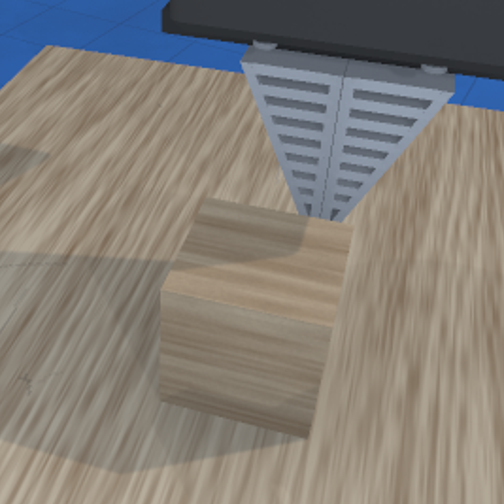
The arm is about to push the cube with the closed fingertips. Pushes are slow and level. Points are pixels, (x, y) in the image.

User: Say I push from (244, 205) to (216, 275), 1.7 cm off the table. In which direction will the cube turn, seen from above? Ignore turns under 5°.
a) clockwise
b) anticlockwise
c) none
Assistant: b
